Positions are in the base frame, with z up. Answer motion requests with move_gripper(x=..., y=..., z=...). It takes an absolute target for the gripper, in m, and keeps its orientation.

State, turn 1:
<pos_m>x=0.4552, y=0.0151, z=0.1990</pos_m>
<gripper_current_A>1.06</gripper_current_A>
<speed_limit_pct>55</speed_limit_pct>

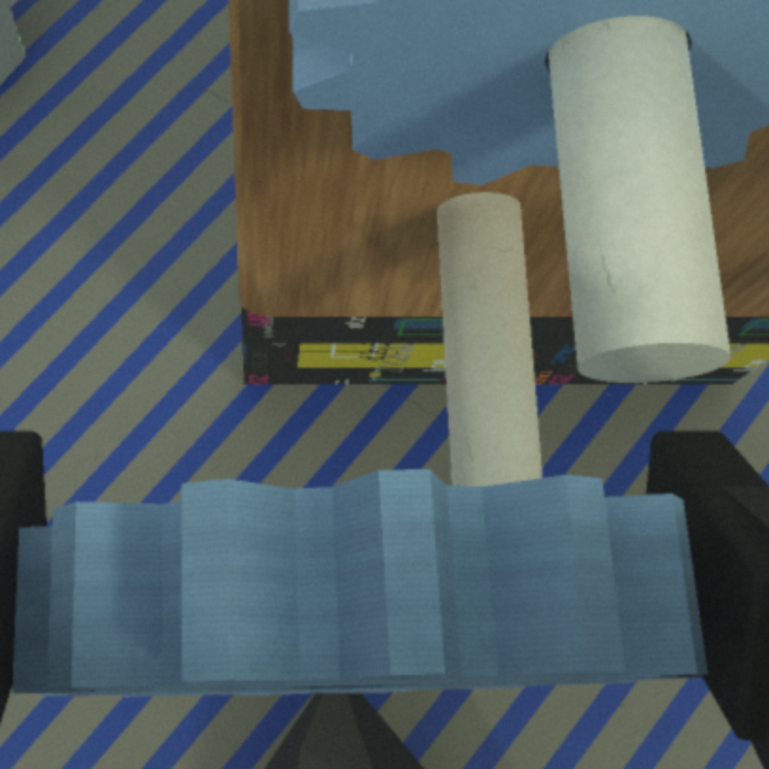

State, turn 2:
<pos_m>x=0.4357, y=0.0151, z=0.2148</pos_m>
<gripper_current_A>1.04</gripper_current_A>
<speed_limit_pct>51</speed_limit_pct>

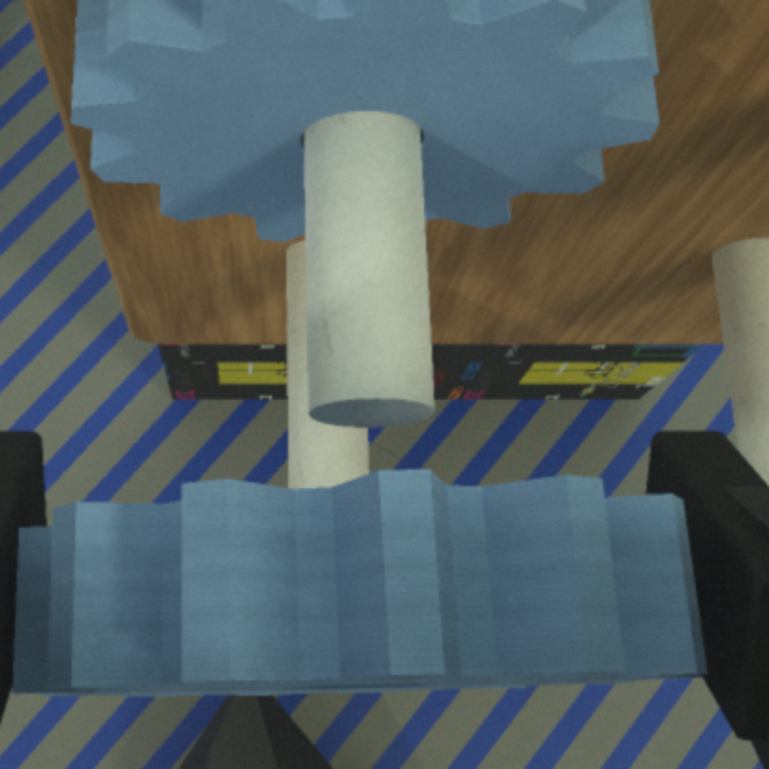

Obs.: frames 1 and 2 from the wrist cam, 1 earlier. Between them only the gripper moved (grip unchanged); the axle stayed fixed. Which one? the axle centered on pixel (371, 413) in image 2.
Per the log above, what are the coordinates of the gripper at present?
x=0.4357, y=0.0151, z=0.2148
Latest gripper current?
1.04 A
